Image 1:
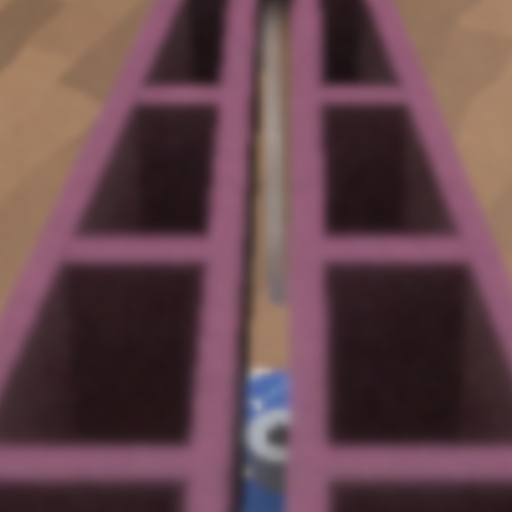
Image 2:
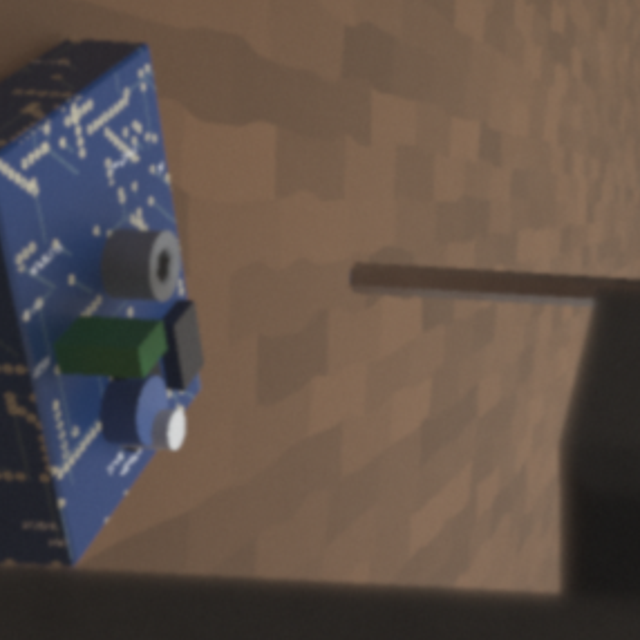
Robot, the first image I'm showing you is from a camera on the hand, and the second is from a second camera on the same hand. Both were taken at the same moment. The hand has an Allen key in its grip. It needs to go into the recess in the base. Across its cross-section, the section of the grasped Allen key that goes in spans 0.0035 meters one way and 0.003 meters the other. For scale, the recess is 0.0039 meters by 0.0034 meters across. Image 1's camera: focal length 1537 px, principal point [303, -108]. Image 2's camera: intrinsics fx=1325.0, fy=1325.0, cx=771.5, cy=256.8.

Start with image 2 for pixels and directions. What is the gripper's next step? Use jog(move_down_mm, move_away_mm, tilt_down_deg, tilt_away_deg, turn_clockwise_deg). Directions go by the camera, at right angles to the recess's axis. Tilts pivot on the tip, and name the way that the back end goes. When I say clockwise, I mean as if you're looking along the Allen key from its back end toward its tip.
jog(-0.1, 0.0, 0, 0, 0)
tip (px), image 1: [281, 297]
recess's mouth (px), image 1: [282, 434]
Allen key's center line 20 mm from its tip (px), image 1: [280, 147]
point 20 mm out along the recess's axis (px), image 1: [280, 300]
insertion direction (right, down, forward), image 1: [0.00, 0.89, 0.45]
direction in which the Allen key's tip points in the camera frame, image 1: [0.00, 0.89, 0.45]
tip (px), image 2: [352, 277]
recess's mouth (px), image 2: [165, 266]
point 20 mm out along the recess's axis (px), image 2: [348, 276]
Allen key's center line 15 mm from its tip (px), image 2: [489, 285]
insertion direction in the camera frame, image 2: [-1.00, -0.06, -0.03]
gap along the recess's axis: 20 mm
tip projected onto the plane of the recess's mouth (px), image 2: [165, 266]
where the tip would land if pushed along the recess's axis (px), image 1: [282, 434]

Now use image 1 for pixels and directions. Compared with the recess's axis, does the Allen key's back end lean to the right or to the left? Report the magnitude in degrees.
0°

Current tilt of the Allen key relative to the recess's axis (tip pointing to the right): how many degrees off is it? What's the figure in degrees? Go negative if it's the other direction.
0
